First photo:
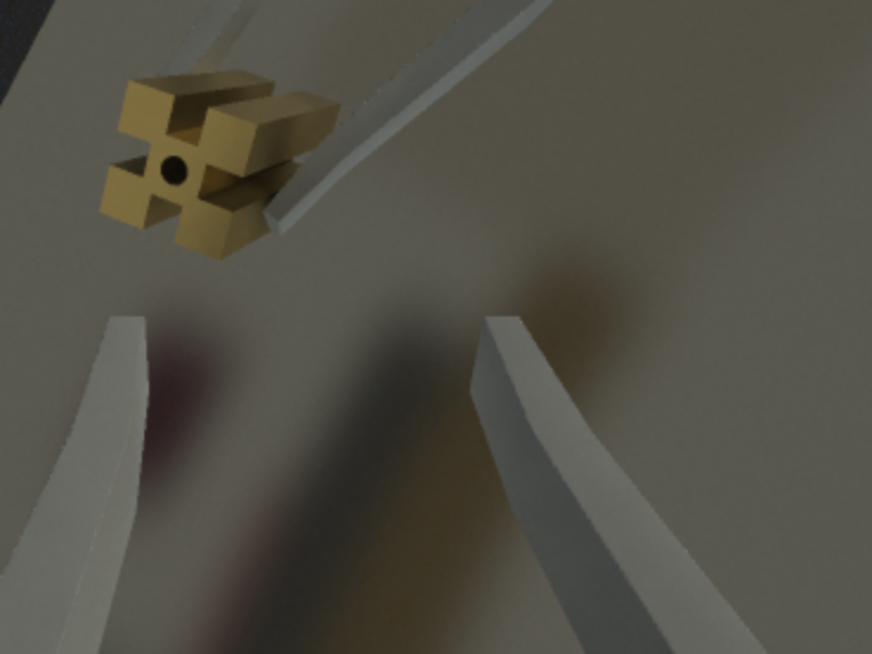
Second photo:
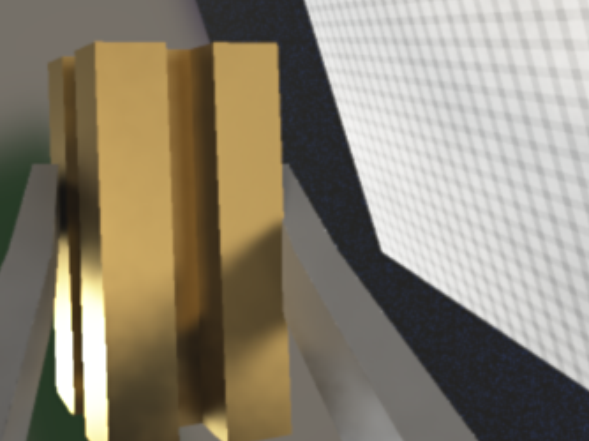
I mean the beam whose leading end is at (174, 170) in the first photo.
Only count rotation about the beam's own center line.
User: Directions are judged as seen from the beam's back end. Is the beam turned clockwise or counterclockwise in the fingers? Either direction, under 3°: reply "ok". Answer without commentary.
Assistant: clockwise
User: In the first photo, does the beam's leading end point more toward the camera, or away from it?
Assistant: toward
